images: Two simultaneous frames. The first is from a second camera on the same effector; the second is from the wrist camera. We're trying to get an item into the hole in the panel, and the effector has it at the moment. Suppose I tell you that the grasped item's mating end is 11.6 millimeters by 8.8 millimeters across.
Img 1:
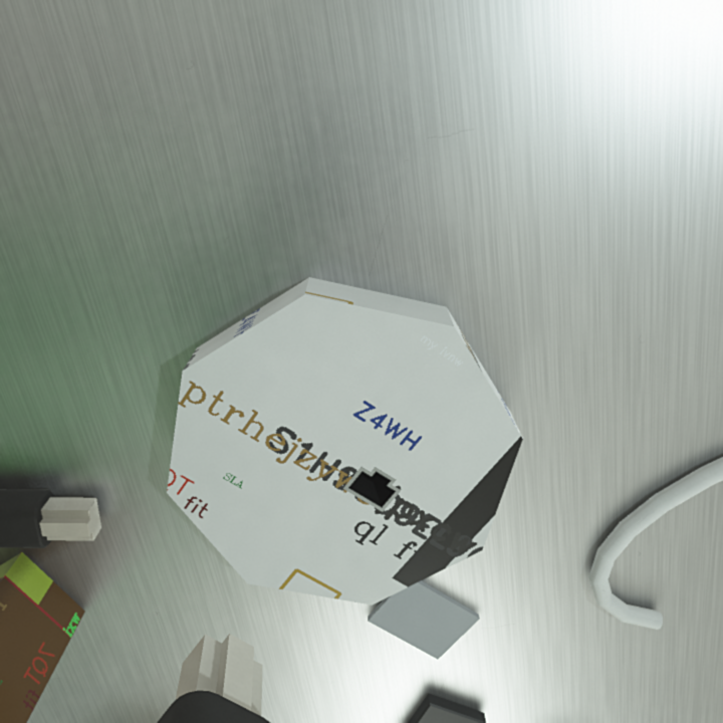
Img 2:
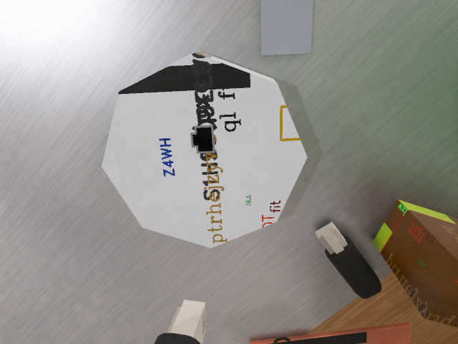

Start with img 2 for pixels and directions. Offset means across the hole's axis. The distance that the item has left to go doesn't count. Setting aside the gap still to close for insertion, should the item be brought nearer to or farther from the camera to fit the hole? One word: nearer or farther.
nearer
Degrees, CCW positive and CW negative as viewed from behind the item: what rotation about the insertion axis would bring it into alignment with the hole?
3°
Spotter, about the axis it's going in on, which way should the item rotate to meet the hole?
Counterclockwise
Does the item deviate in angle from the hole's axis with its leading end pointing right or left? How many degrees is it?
10 degrees right
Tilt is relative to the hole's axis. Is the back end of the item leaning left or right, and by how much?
Left, 10°
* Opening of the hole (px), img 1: x=372, y=489
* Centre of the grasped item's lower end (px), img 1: x=223, y=662
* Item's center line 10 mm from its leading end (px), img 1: x=218, y=708
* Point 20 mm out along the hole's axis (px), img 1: x=373, y=532
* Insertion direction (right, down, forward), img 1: [0.00, -0.39, 0.92]
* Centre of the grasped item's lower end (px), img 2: x=195, y=314
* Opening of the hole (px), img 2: x=204, y=139
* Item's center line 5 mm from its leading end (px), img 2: x=190, y=327
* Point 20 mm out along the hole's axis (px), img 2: x=201, y=153
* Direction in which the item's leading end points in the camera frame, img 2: [0.18, -0.37, 0.91]
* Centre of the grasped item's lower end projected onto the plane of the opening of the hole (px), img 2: x=209, y=198
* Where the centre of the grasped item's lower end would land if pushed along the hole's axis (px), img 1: x=277, y=433
